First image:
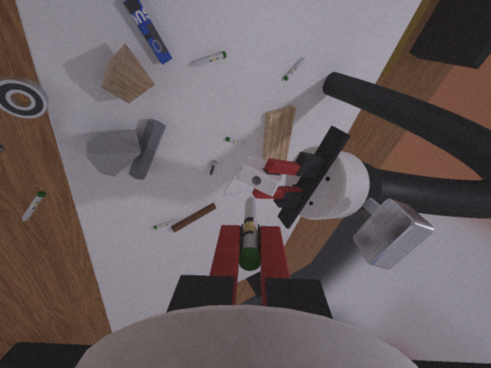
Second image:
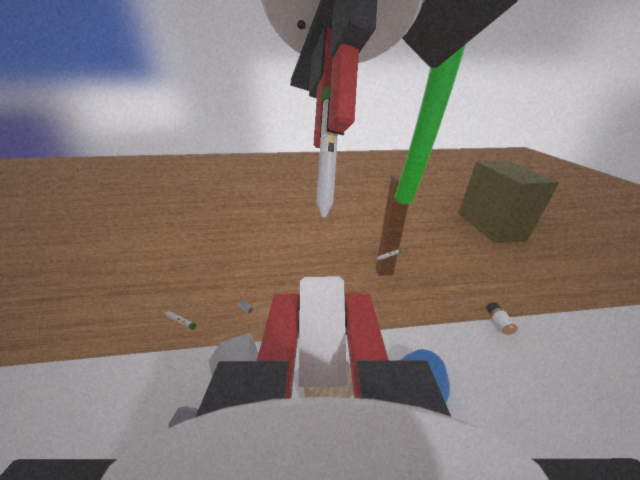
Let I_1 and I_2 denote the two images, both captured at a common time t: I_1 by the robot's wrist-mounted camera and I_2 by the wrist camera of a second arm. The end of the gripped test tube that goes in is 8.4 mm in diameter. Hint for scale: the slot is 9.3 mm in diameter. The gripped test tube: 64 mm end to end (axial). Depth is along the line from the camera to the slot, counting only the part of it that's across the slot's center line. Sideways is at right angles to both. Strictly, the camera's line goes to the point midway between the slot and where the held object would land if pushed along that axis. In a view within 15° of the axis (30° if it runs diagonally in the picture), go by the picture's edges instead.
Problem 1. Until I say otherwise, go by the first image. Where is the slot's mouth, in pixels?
(256, 180)
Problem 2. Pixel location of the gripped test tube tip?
(251, 197)
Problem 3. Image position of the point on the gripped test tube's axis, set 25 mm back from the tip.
(250, 216)
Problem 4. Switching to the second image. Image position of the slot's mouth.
(322, 282)
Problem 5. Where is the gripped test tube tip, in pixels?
(323, 217)
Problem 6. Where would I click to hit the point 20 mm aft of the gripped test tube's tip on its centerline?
(326, 177)
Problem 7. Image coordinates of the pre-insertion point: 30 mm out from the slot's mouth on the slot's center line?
(322, 222)
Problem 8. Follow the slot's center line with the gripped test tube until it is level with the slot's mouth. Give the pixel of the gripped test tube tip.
(324, 281)
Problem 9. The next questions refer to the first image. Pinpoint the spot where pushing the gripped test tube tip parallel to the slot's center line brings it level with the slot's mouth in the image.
(259, 181)
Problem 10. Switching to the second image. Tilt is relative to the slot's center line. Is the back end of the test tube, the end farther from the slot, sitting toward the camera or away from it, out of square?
Toward the camera
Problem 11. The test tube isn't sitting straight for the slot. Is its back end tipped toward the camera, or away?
Toward
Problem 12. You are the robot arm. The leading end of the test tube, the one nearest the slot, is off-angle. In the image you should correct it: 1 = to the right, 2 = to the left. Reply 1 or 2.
1
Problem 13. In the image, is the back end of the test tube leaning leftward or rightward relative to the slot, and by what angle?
Rightward, 4°
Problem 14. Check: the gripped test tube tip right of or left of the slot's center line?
Right
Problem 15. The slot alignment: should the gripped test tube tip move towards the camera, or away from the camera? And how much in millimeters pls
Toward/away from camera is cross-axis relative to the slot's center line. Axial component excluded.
3 mm away
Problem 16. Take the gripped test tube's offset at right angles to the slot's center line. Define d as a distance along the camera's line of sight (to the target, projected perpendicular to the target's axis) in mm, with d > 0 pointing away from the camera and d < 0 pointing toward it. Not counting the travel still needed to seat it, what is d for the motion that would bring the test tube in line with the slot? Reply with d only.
3
